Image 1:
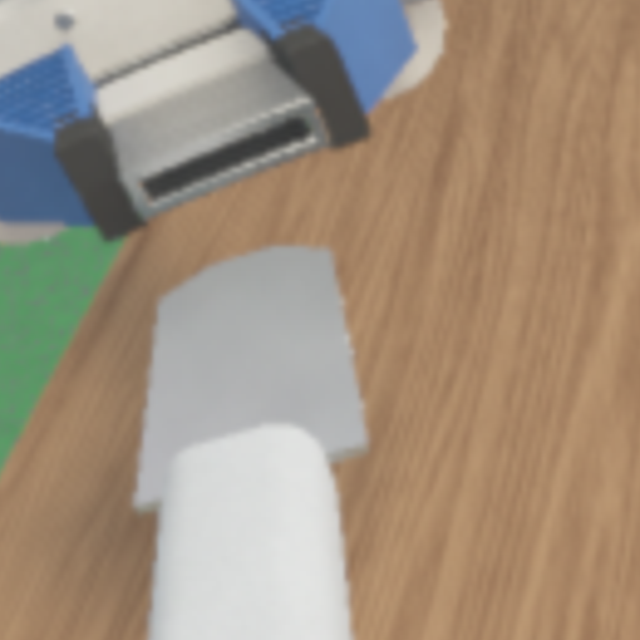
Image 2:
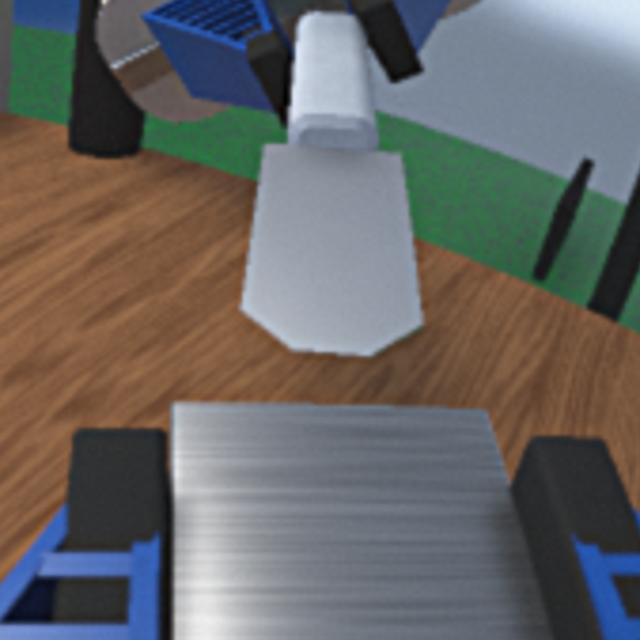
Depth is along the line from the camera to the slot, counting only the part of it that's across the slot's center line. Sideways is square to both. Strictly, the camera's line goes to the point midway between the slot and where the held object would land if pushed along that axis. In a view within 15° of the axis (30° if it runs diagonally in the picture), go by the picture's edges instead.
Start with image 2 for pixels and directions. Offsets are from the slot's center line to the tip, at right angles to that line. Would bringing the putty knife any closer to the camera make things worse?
No
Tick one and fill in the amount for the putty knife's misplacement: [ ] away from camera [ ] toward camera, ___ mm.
Away from camera, 9 mm
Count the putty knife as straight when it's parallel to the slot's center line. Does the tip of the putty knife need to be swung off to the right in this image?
Yes.
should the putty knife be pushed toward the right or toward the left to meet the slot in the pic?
toward the left
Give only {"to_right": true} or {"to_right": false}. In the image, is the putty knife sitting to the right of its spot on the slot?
{"to_right": true}
